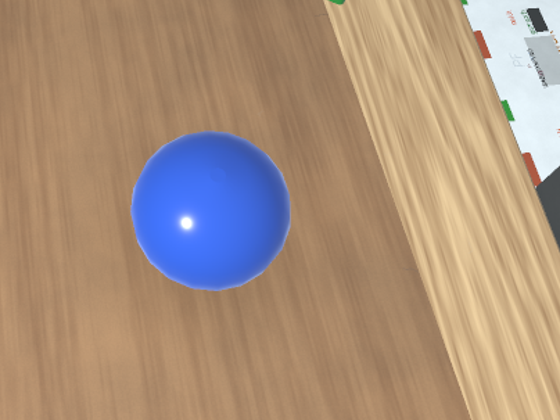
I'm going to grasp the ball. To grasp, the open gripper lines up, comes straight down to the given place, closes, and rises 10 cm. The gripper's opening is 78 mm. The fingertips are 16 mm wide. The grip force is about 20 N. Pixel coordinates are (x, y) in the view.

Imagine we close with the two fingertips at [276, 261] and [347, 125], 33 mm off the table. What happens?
A finger hits the ball on the way in.
